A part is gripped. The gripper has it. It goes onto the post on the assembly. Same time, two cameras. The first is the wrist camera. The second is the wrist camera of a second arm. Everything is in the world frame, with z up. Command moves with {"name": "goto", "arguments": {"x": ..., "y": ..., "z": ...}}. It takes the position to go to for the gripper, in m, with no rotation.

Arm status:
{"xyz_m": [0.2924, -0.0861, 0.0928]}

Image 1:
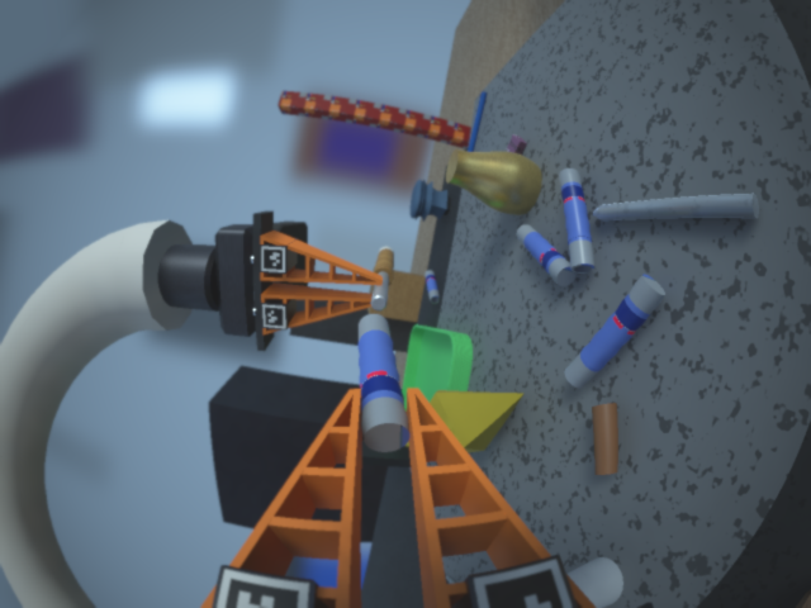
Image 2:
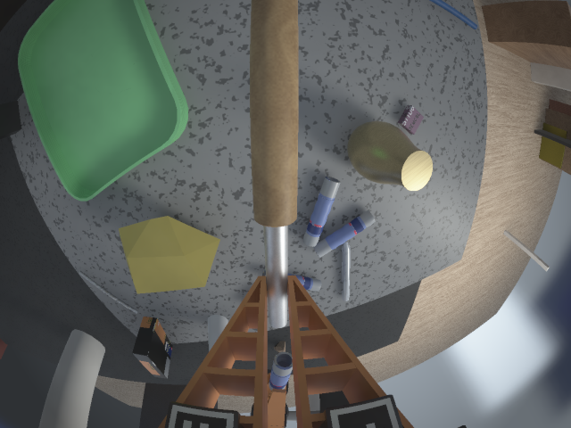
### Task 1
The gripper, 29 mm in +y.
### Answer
{"name": "goto", "arguments": {"x": 0.2924, "y": -0.0571, "z": 0.0928}}
